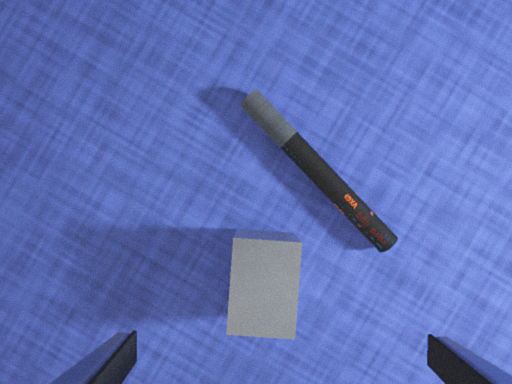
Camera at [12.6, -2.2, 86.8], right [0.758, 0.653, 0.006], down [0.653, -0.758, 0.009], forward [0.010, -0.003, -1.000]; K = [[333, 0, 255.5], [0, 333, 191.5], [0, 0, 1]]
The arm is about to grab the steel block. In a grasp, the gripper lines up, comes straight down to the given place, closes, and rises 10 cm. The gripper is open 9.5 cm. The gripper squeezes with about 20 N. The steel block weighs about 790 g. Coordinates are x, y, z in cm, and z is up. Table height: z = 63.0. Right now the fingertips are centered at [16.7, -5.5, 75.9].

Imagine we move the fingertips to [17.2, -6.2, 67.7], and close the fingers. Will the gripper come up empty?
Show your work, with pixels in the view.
Open fingertips: [186, 293] and [350, 295]
Their height above the table: 4.7 cm
Way in: clear.
Between the pads: nothing. They close 0.3 cm short of it.
Answer: Yes
